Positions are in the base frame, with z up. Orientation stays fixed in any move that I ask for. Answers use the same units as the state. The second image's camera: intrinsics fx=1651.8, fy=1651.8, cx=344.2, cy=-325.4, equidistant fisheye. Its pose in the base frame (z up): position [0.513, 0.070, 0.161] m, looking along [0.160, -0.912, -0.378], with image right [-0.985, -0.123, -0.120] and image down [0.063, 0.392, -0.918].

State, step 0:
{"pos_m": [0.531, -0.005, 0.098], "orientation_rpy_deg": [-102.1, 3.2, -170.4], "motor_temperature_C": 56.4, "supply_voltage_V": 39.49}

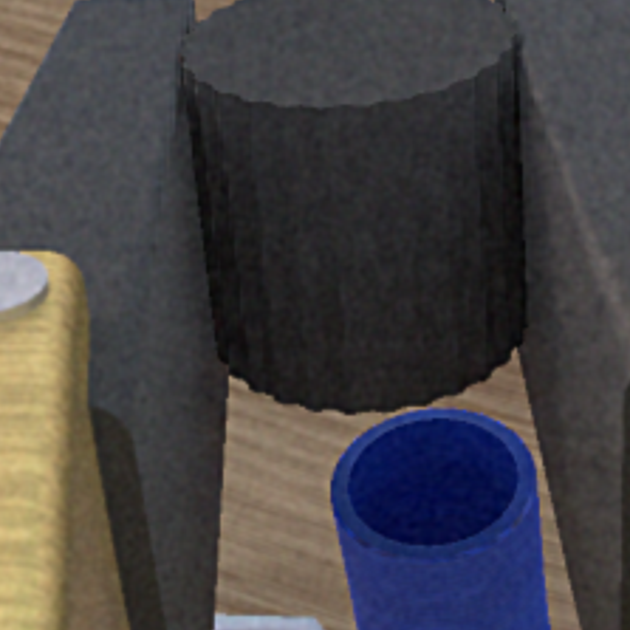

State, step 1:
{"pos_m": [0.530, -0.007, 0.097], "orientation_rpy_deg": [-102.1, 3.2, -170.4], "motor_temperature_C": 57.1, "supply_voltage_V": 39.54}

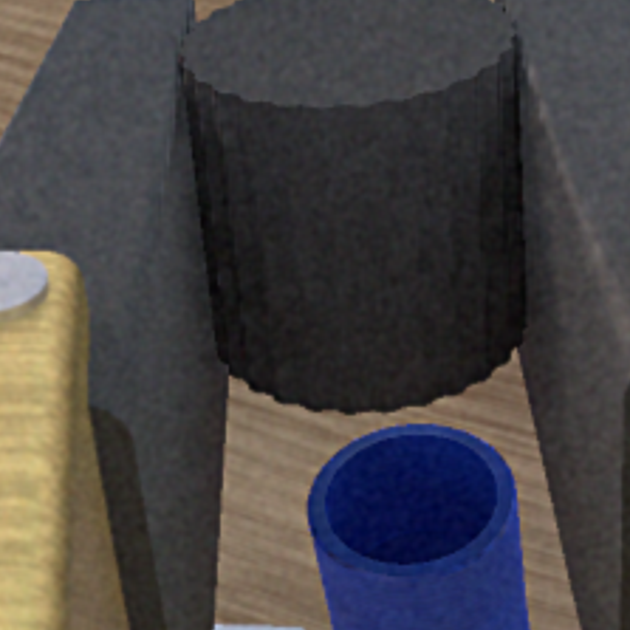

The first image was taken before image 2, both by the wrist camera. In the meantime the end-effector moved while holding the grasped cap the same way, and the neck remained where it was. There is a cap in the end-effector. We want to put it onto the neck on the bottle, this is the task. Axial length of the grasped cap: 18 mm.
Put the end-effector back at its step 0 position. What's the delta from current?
[0.001, 0.002, 0.001]

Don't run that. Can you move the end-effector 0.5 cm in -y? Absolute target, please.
[0.530, -0.012, 0.097]
